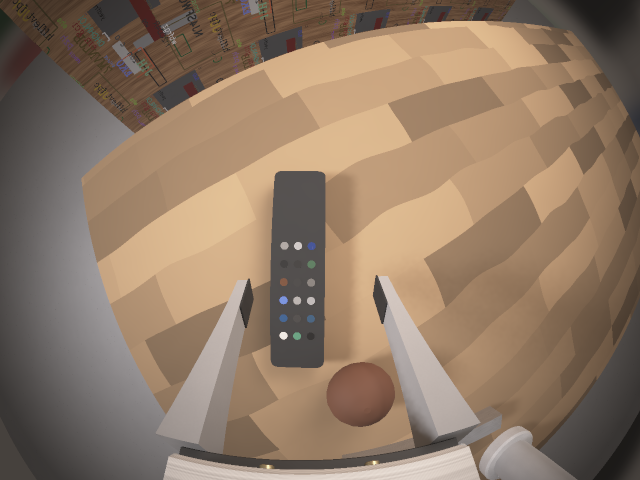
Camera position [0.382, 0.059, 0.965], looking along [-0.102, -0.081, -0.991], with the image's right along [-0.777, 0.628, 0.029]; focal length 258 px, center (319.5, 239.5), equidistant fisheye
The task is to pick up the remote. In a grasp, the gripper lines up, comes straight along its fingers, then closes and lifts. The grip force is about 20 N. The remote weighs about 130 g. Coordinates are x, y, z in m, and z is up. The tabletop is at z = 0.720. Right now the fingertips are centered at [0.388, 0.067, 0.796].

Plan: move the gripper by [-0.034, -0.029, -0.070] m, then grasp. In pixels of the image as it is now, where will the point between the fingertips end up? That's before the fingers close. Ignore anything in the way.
[321, 236]

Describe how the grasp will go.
A finger hits the remote on the way in.

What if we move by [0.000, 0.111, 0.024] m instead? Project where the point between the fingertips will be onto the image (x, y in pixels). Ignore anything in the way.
[420, 414]

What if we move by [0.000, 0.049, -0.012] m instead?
[356, 339]
